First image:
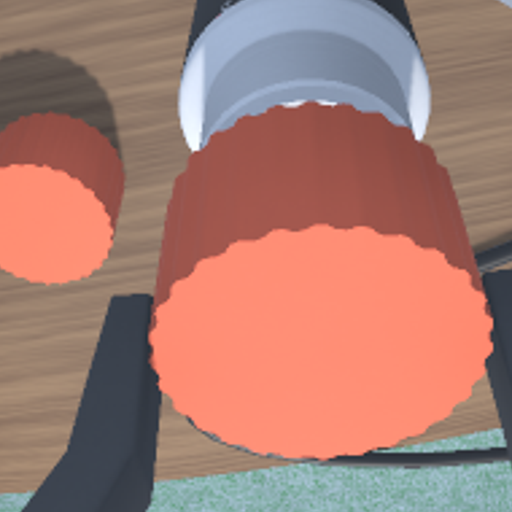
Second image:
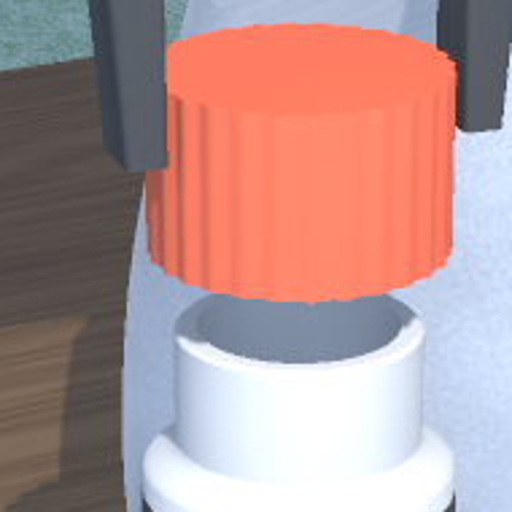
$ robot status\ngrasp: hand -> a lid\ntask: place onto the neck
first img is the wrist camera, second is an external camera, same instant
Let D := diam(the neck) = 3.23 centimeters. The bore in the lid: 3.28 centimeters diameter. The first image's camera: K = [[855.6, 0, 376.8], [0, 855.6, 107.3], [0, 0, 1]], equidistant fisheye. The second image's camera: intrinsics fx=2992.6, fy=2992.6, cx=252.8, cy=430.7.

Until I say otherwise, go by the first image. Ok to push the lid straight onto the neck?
Yes. It's lined up and straight, so slide it straight on.
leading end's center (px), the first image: (312, 226)
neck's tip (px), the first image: (309, 180)
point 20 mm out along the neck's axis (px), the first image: (315, 274)
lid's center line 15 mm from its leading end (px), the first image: (318, 305)
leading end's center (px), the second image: (299, 246)
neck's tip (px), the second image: (298, 323)
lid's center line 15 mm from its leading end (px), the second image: (299, 133)
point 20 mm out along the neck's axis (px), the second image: (299, 176)
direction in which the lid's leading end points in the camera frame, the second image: [0.00, 0.91, 0.41]
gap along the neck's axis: 10.6 mm
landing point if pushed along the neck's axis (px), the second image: (299, 323)
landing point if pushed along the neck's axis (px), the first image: (309, 180)
